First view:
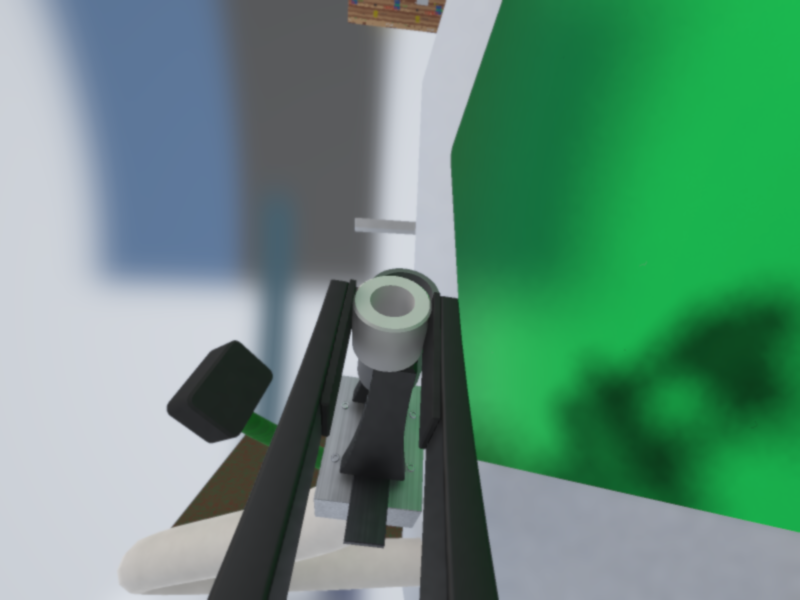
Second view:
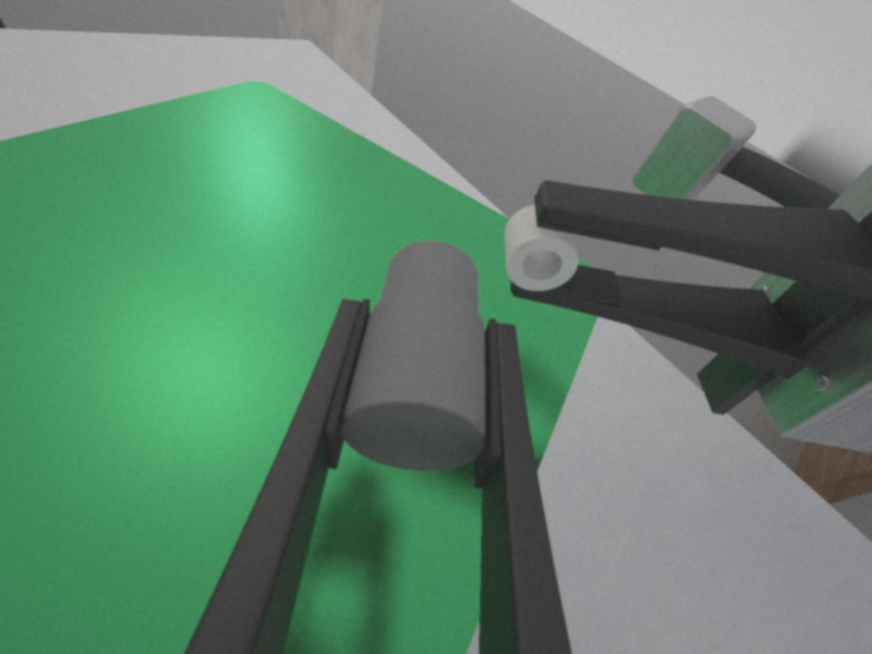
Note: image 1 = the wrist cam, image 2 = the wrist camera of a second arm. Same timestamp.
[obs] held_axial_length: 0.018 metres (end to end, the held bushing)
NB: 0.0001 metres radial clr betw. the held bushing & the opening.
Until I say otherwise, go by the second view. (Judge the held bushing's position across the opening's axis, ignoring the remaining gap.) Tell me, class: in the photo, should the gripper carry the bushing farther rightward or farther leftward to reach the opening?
It should carry it farther leftward.

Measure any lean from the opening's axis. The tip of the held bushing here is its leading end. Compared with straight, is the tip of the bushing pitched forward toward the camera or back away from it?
The tip is pitched back away from the camera.

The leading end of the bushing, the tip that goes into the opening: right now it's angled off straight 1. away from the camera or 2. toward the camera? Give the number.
1

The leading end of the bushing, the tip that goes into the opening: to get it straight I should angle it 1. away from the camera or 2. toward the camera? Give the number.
2
